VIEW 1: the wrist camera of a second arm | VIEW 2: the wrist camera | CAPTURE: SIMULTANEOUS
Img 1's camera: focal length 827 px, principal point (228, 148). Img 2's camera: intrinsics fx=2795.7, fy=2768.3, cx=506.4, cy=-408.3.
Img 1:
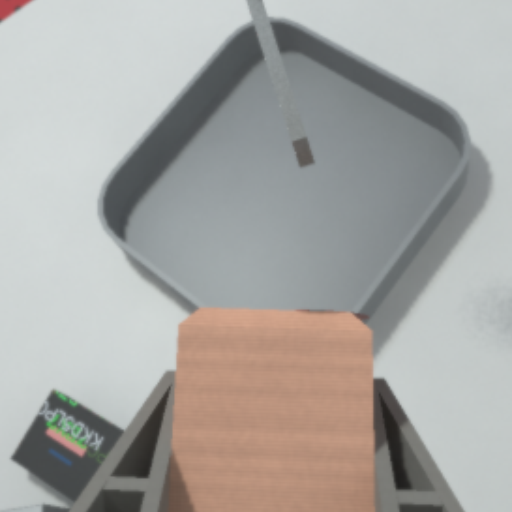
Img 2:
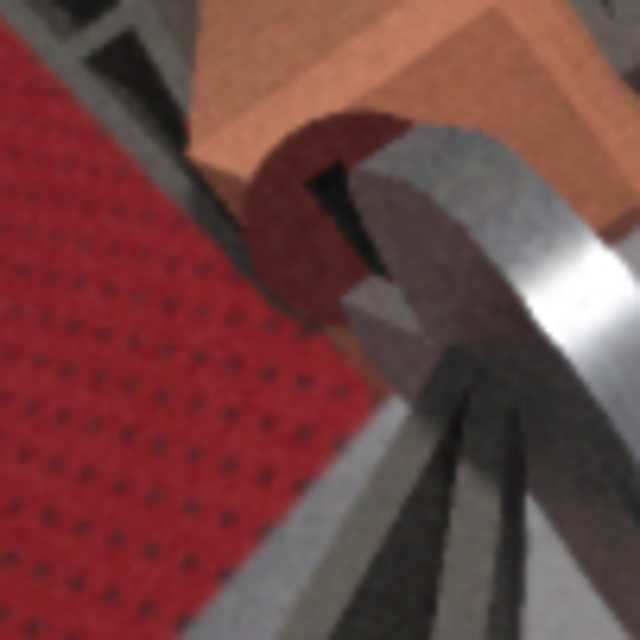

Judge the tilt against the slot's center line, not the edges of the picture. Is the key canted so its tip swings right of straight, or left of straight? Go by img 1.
Right

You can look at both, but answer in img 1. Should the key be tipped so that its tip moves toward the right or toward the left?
Its tip should move toward the left.

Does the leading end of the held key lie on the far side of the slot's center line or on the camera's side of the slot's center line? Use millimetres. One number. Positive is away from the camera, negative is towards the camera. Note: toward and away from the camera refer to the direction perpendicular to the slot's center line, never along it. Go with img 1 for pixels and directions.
-0.9

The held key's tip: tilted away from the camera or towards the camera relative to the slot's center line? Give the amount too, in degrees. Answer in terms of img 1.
away, 10°

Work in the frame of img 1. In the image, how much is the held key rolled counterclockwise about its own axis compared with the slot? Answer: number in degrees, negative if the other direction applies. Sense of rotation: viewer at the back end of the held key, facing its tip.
-4
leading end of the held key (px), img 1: (307, 165)
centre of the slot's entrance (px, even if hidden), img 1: (316, 316)
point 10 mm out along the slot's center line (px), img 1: (316, 231)
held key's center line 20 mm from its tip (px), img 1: (258, 14)
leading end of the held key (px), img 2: (380, 338)
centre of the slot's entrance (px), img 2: (358, 219)
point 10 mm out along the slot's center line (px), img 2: (364, 296)
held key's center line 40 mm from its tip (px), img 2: (624, 460)
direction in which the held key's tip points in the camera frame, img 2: [-0.25, 0.15, 0.96]
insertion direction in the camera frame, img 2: [-0.08, -0.17, 0.98]
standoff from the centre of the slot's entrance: 18.0 mm
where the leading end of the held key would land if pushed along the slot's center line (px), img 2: (367, 194)
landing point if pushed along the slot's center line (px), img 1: (305, 315)
